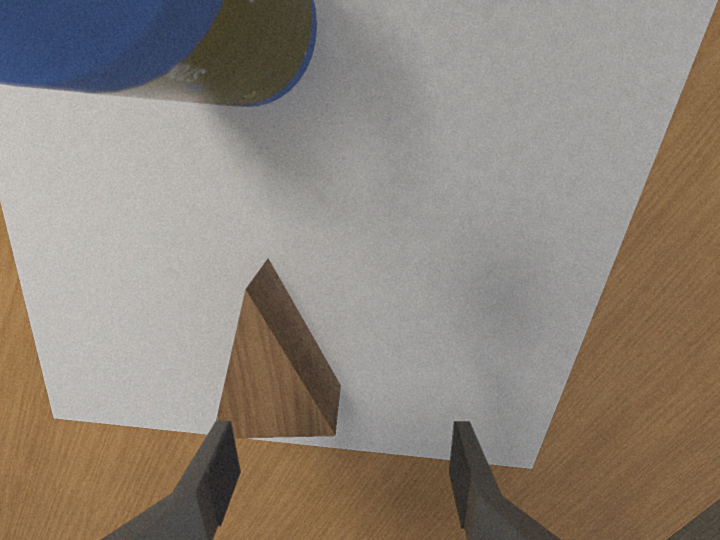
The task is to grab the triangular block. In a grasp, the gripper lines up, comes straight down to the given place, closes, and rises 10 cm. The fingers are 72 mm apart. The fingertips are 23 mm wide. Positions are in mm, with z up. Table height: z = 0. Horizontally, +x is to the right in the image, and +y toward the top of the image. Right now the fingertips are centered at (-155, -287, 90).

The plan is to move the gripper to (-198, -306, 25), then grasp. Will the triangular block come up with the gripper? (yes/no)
yes

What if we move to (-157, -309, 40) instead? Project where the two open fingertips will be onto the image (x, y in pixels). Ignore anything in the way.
(272, 396) and (422, 396)

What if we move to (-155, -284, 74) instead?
(249, 406) and (442, 406)

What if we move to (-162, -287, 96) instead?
(207, 463) and (432, 464)

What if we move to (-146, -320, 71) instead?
(282, 469) and (456, 469)

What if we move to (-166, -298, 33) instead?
(254, 368) and (402, 368)

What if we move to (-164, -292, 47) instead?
(248, 377) and (409, 377)

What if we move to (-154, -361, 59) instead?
(277, 509) and (426, 510)

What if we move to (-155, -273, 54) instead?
(260, 352) and (436, 351)
